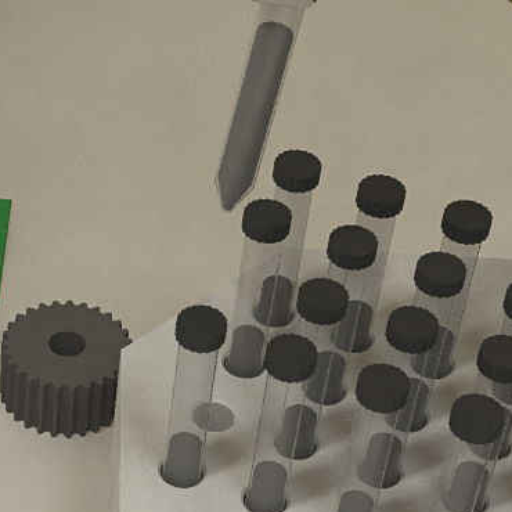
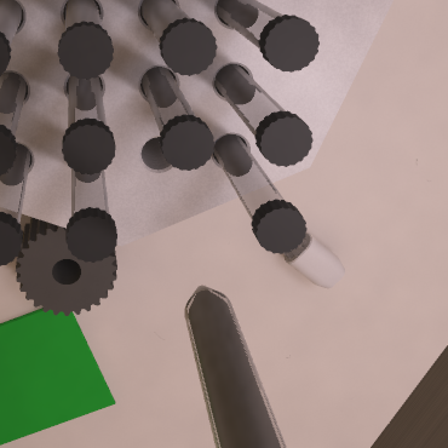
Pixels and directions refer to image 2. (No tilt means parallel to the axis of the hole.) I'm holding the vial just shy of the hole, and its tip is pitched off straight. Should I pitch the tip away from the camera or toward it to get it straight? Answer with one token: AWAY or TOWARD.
TOWARD
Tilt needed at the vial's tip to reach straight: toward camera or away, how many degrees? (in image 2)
Toward, 6°
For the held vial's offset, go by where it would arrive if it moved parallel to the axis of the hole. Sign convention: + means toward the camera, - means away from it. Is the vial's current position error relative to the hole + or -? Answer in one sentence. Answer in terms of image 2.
The error is -.
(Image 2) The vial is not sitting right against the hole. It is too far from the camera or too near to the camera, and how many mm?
Too far from the camera, by 4.9 mm.
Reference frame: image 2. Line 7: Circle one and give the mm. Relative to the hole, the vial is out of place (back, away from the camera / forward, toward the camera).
Back, away from the camera, 4.9 mm
